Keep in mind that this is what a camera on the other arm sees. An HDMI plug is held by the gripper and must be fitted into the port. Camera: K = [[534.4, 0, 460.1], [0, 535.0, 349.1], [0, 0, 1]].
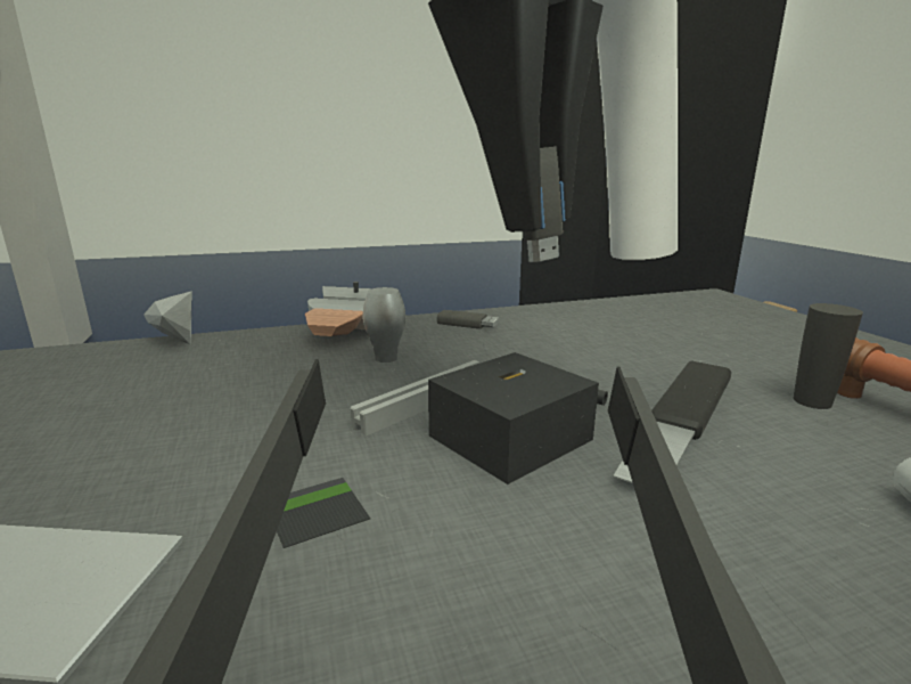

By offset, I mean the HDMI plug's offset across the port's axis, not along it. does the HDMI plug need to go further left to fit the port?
yes
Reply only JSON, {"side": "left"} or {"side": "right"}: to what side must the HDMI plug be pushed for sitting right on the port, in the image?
{"side": "left"}
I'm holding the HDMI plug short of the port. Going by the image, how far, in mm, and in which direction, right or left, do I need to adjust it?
11.1 mm, left
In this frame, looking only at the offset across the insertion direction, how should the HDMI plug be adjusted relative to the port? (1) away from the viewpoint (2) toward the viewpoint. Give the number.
2
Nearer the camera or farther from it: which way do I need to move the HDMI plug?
Nearer the camera.
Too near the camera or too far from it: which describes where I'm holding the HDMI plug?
Too far from it.
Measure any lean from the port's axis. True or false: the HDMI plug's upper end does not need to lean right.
false
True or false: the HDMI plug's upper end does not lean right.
true
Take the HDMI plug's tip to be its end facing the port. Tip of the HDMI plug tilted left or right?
Right
